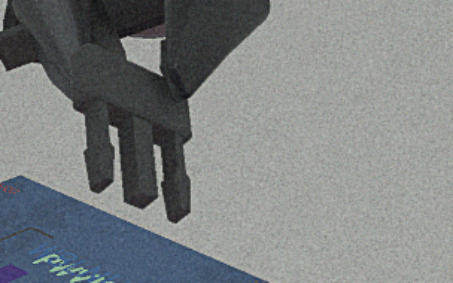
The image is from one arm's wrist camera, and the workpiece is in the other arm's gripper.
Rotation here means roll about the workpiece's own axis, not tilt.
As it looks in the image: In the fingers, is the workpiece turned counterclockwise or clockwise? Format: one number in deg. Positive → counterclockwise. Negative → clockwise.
+31

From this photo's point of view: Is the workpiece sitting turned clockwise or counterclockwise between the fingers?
Counterclockwise

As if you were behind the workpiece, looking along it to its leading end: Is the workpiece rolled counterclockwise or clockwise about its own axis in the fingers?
Clockwise
